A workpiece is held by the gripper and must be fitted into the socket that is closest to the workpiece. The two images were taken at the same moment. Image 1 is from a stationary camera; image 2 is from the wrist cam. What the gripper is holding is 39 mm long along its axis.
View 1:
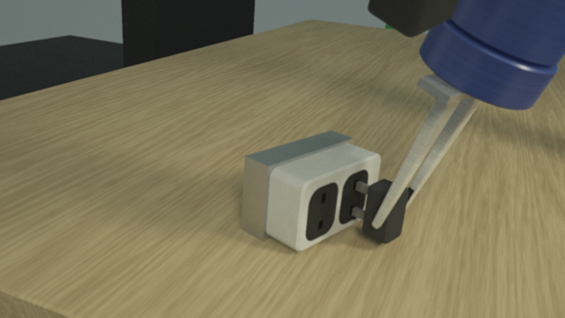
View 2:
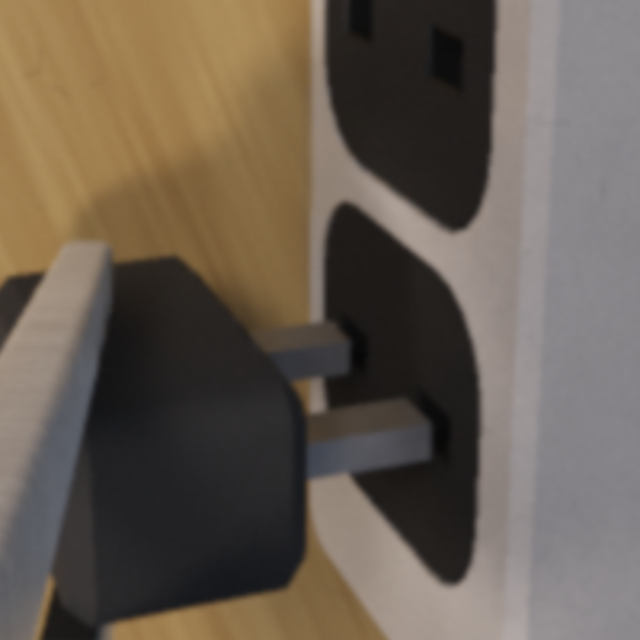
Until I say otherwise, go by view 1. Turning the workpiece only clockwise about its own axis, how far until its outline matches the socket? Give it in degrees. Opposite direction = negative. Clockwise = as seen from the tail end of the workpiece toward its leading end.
0
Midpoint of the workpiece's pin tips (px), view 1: (355,198)
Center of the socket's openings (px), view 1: (354,197)
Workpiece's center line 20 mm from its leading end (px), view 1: (376,207)
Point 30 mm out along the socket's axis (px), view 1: (386,211)
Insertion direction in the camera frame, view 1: [-0.73, -0.31, 0.62]
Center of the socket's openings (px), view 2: (391,384)
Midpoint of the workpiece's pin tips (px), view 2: (380,384)
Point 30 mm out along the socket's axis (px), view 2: (124,426)
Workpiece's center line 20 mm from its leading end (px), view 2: (205,411)
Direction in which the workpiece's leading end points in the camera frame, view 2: [0.94, -0.10, 0.32]
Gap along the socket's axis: 1.2 mm
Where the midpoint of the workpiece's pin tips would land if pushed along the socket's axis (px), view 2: (390,382)
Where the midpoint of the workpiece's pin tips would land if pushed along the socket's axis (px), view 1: (353,197)
